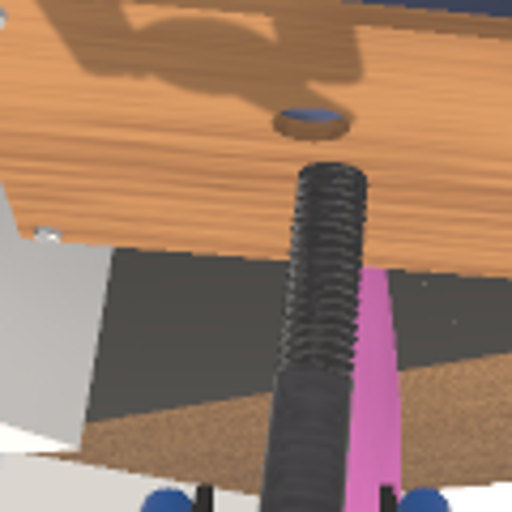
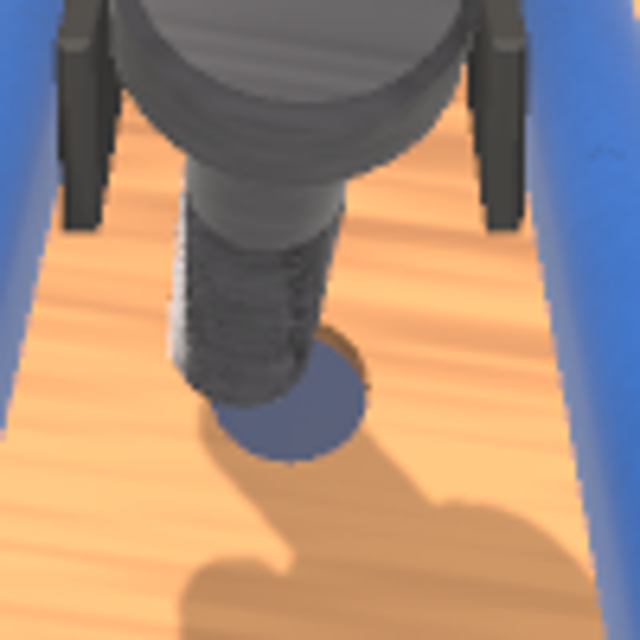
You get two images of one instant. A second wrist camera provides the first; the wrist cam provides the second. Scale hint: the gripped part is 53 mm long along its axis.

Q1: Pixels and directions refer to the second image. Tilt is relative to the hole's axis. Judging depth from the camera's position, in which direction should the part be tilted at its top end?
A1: Away from the camera's position

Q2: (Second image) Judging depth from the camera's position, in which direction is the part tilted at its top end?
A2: Toward the camera's position

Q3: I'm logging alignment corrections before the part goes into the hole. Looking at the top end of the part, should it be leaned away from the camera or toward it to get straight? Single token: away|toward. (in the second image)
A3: away

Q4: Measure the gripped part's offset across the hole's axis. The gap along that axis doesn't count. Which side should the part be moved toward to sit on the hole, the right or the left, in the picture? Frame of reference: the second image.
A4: right

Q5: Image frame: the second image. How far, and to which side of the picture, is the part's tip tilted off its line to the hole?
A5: 3° to the left

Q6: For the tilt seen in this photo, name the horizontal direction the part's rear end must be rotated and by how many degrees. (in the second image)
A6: Left, 3°

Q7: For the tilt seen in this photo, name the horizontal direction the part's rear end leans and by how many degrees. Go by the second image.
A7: Right, 3°
